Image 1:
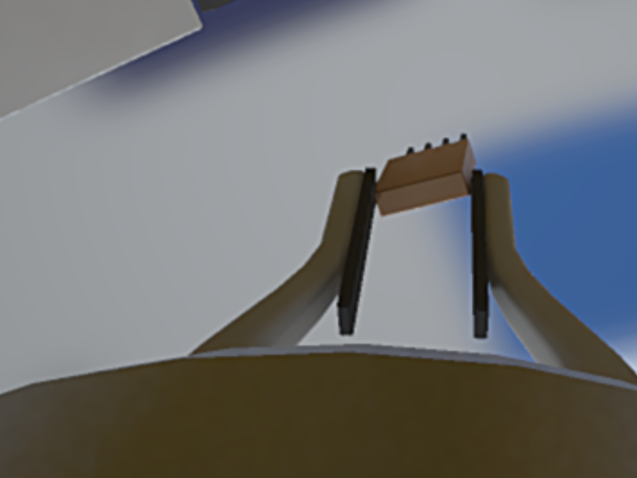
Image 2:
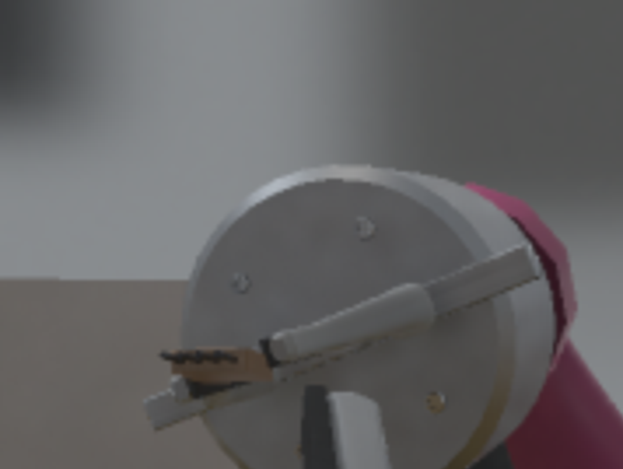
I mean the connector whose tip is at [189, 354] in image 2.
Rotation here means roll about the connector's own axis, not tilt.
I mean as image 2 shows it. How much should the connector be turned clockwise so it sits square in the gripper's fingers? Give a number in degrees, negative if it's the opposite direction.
-18.5
